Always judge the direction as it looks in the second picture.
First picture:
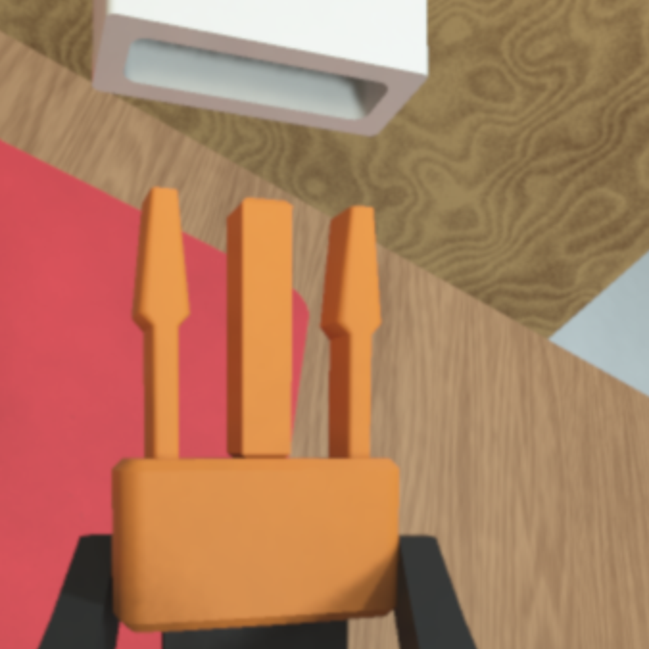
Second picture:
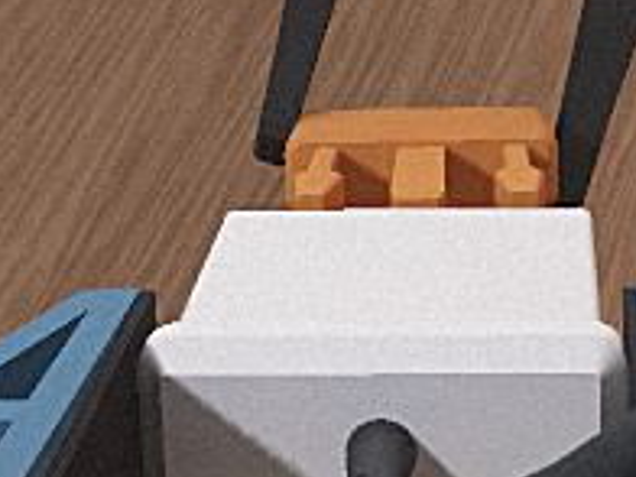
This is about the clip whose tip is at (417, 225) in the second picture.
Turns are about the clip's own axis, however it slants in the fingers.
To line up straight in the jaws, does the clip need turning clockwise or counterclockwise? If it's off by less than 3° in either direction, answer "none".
clockwise
